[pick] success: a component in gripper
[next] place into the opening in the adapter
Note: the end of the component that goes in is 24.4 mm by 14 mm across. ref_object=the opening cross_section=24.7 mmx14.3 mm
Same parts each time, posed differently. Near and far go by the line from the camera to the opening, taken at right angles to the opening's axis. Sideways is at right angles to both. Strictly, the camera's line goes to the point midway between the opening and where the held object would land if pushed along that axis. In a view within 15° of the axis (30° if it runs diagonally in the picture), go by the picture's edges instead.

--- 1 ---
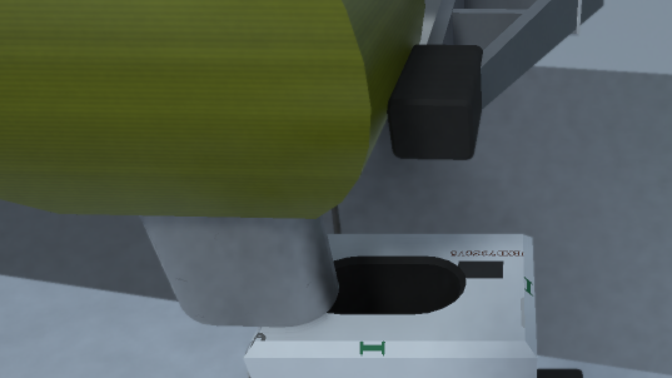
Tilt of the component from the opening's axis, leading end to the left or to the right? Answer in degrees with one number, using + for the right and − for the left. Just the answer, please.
0
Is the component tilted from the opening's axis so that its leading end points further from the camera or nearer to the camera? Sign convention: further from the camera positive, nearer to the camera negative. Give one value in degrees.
0
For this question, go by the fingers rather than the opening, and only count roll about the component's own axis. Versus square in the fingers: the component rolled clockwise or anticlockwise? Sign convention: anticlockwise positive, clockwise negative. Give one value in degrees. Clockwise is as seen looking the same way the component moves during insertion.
0
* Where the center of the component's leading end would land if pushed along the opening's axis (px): [264, 303]

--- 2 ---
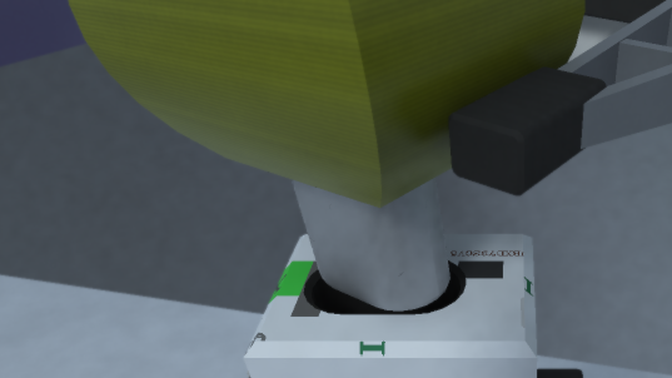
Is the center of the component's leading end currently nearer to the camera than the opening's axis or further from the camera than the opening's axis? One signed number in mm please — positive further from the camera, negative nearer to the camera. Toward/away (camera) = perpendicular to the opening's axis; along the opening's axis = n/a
0.1
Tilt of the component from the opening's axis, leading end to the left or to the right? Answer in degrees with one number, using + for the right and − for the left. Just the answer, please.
3
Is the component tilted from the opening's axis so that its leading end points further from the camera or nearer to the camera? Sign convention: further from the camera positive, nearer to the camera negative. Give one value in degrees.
-4
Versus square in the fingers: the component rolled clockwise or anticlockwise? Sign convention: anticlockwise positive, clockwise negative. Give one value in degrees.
-2
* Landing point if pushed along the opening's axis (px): [385, 283]

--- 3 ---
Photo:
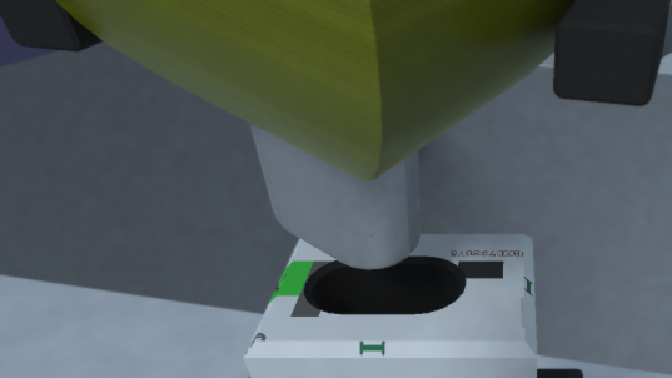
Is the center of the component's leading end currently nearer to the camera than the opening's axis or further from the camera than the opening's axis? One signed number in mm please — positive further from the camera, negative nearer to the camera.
0.0
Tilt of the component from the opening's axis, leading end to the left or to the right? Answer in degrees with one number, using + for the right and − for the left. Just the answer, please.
-2
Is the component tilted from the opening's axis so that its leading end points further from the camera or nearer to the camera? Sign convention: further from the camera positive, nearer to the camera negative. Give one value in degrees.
9
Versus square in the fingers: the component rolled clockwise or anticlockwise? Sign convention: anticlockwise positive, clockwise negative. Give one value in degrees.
-19
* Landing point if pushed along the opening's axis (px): [360, 287]

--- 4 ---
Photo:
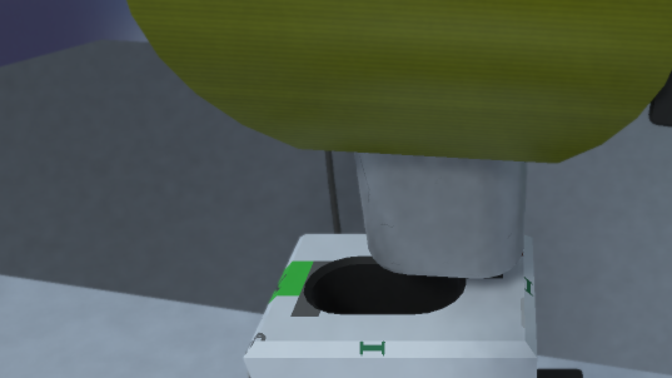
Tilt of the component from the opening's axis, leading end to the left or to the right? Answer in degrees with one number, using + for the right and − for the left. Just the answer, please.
-2
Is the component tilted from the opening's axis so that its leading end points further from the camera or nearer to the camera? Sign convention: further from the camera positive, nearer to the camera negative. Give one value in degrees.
1
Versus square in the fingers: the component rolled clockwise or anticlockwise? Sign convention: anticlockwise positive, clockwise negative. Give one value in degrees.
15
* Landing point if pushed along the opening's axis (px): [449, 283]

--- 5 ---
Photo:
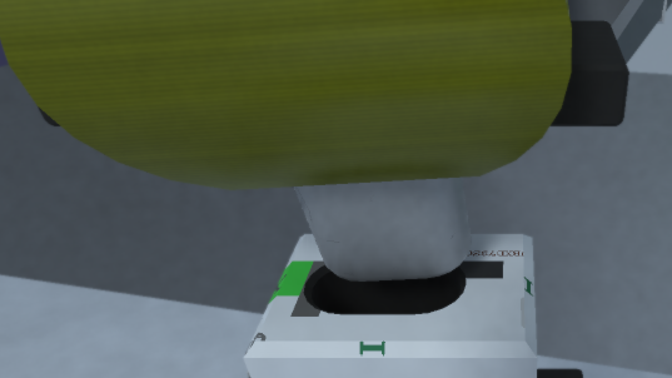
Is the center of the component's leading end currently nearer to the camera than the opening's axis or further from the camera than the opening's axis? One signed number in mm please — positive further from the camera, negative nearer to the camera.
2.1
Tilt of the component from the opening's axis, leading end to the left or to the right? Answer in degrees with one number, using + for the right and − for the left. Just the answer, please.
5
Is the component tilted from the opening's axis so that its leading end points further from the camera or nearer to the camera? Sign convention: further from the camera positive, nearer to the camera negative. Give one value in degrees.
7
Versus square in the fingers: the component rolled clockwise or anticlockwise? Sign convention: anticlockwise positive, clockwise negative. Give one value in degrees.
0
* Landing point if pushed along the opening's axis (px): [401, 273]

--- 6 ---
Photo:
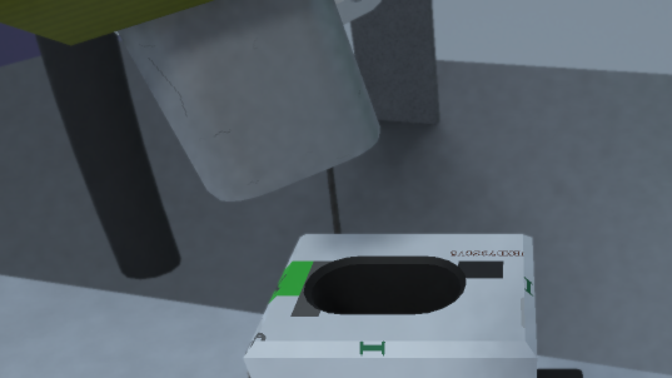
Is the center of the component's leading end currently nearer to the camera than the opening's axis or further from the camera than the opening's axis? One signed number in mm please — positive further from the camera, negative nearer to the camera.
-1.1
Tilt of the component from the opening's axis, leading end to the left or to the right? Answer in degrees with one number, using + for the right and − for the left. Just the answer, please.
11
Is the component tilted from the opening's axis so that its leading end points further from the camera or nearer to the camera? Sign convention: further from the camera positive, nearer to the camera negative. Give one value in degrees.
-8
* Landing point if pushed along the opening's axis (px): [332, 297]

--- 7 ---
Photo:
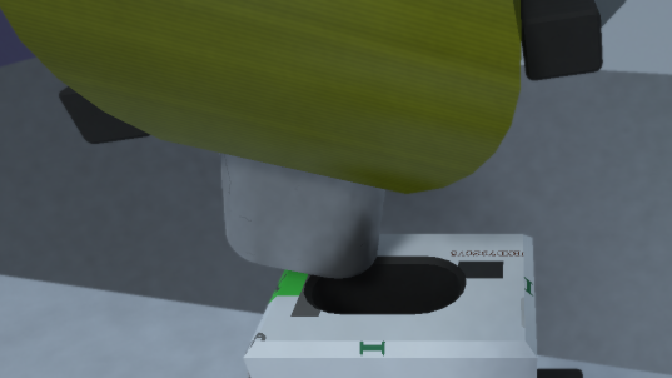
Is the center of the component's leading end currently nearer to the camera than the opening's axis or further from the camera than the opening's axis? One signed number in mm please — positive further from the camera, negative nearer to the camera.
10.5
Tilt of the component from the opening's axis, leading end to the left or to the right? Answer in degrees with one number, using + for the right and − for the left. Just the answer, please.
-13
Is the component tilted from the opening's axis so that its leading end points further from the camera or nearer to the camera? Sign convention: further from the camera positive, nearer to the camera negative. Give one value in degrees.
7
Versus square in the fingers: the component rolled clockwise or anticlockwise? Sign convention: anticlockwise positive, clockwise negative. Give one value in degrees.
-1
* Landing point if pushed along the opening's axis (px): [307, 261]

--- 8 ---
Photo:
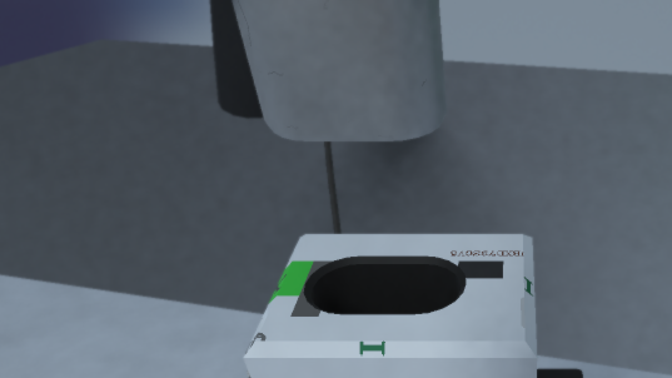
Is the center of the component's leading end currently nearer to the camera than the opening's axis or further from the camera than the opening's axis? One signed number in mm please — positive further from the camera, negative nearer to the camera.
0.0
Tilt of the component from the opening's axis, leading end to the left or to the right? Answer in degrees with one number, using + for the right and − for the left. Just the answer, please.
0
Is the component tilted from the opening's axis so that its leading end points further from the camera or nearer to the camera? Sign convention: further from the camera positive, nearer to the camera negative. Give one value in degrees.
0
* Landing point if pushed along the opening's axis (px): [385, 283]
